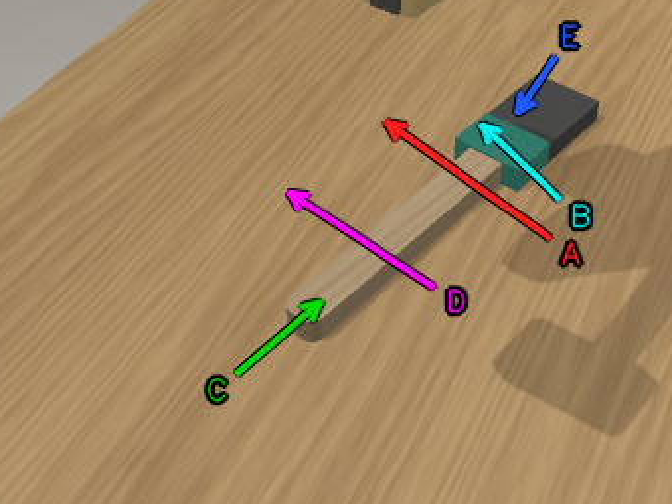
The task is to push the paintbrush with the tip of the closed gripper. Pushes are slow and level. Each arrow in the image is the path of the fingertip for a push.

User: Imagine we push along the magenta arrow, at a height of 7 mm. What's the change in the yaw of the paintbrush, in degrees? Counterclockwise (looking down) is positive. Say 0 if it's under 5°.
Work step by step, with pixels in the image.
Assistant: The push goes from (432, 286) to (289, 192).
In the image, it goes mostly left.
The center of mass is at (471, 177).
The push's line passes below the center of mass.
Pushing left, below the center of mass, turns it clockwise.
Answer: -38
